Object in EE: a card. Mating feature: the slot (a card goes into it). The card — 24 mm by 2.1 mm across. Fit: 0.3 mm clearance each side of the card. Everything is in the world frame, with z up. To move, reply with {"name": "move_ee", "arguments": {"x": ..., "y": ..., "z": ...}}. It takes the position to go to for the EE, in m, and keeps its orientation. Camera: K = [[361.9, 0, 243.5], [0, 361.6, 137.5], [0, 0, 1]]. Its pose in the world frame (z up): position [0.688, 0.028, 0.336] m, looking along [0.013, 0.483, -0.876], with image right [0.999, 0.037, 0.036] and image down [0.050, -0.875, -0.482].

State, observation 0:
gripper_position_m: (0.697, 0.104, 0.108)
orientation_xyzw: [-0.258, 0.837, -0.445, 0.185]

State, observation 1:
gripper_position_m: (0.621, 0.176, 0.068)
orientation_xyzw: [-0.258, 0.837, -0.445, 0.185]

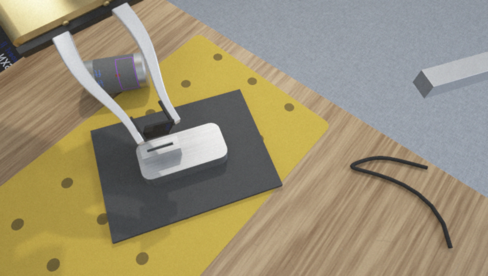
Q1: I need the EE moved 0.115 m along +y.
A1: {"name": "move_ee", "arguments": {"x": 0.621, "y": 0.291, "z": 0.068}}

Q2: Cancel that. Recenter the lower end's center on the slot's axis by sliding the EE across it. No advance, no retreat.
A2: {"name": "move_ee", "arguments": {"x": 0.621, "y": 0.176, "z": 0.068}}

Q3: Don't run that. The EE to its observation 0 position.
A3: {"name": "move_ee", "arguments": {"x": 0.697, "y": 0.104, "z": 0.108}}
